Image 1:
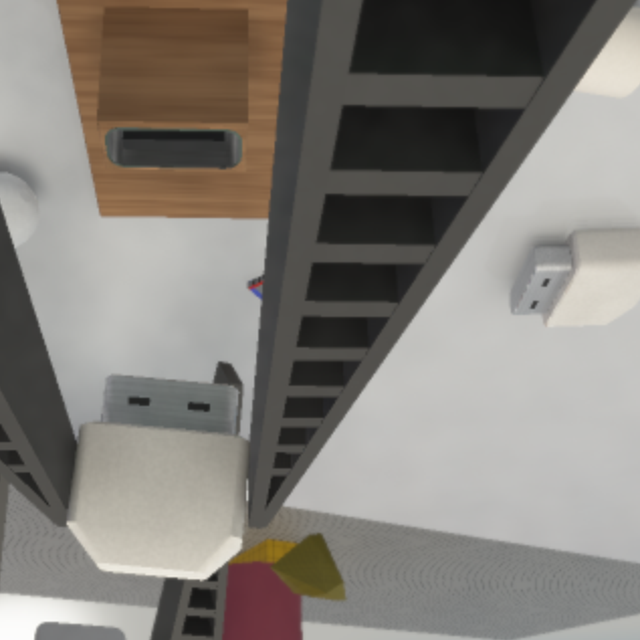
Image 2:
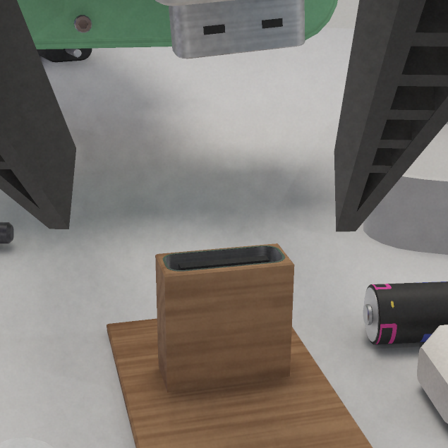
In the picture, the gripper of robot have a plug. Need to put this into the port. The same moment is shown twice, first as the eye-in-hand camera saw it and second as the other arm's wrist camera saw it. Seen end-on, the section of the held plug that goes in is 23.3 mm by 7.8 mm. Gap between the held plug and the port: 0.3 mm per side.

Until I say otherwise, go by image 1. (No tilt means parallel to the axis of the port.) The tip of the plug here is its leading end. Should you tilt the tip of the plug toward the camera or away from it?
away

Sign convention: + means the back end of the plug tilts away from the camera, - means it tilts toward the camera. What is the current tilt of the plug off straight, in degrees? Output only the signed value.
+5.5

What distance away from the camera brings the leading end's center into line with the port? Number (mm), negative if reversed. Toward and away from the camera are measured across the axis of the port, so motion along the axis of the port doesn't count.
-8

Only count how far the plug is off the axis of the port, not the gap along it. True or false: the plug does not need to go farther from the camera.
True
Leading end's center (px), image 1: [173, 388]
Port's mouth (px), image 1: [174, 148]
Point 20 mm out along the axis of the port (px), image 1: [171, 241]
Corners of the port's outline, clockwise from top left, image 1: [105, 129], [240, 131], [238, 167], [111, 165]
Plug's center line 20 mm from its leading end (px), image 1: [160, 497]
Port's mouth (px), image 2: [224, 258]
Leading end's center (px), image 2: [239, 47]
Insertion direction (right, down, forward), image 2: [-0.03, 0.92, 0.39]
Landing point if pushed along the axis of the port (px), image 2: [236, 274]
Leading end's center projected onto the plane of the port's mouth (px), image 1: [178, 181]

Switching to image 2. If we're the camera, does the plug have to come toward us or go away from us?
away from us

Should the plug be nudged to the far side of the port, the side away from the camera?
Yes
